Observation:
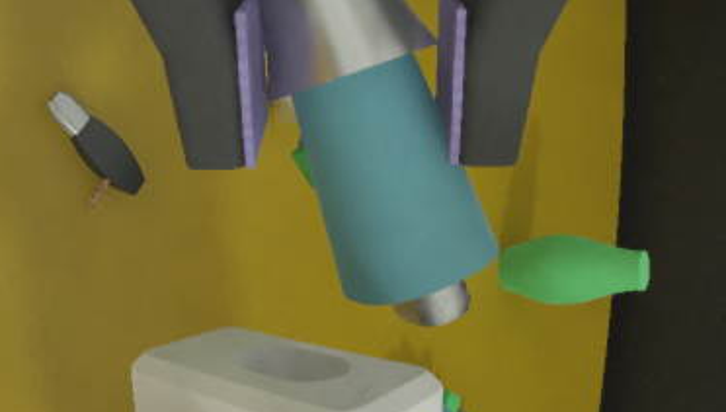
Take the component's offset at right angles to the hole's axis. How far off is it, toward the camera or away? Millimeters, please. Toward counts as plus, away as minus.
-19 mm
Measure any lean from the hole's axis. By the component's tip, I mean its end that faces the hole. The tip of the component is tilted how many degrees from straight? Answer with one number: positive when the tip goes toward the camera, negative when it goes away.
-4°
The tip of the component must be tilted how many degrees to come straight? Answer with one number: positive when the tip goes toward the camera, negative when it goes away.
+4°
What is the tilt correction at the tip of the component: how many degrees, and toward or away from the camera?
4° toward the camera
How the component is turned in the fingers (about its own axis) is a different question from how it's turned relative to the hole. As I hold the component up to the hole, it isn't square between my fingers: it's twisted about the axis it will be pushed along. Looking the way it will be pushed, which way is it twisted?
Counterclockwise
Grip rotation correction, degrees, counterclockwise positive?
-26°
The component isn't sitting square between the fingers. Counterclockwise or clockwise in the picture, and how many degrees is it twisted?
Counterclockwise, 26°
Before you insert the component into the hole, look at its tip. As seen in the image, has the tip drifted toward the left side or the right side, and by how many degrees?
The right side, 19 degrees
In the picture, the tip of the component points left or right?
right
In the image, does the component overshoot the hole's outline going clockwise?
Yes.
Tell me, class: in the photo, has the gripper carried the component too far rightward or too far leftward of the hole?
It has carried it too far rightward.
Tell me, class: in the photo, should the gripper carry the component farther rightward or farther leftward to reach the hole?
It should carry it farther leftward.
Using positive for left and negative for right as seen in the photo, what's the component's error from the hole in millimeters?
-21 mm
